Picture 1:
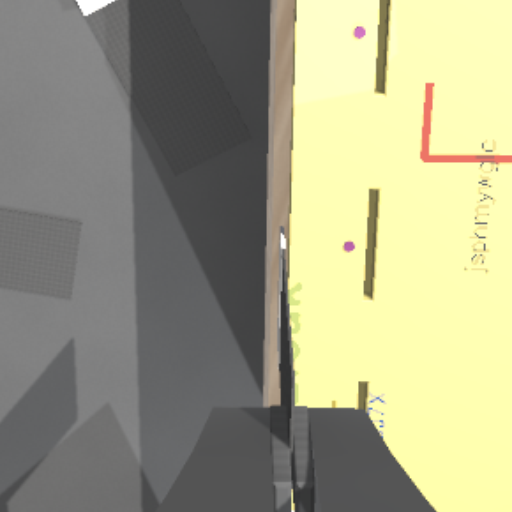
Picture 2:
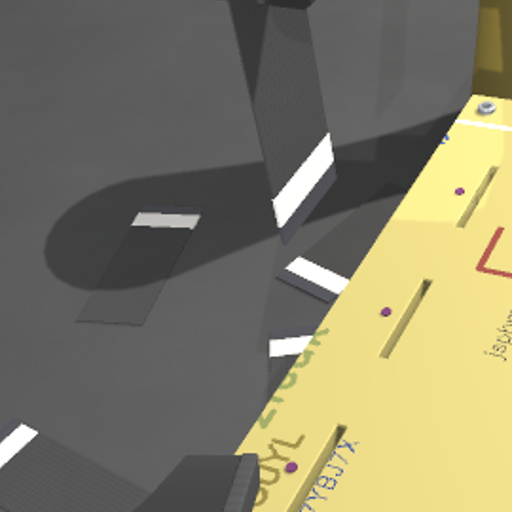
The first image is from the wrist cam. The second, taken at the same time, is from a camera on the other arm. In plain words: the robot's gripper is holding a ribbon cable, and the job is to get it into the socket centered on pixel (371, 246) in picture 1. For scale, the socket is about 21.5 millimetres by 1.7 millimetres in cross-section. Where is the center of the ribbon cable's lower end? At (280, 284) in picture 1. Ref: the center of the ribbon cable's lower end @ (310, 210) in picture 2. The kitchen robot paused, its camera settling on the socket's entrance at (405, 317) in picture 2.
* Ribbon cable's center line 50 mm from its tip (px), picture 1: (290, 447)
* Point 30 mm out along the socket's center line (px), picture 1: (391, 317)
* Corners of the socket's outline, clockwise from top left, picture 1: (369, 189), (379, 189), (372, 300), (363, 300)
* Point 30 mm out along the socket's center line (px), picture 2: (387, 188)
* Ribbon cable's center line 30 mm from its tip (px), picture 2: (281, 62)
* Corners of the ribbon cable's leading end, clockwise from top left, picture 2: (333, 178), (336, 179), (286, 244), (283, 244)
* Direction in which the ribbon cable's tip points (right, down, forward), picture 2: [0.09, 0.73, 0.68]
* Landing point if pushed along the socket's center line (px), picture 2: (328, 294)
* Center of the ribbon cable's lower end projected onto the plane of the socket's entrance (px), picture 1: (277, 238)
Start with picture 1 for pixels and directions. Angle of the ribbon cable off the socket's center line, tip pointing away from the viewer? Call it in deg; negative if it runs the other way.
1
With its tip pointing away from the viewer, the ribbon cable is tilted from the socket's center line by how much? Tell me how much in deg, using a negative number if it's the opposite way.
1
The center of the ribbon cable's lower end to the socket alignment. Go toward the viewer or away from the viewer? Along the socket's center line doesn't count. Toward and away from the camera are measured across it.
Away
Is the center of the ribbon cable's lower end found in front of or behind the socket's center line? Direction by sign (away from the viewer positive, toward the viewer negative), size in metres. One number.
-0.005
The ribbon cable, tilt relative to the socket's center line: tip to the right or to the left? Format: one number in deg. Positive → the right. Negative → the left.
0
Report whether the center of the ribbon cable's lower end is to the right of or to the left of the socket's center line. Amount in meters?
Left, 0.016 m
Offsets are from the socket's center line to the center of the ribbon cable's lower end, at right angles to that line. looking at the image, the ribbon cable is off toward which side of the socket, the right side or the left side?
the left side
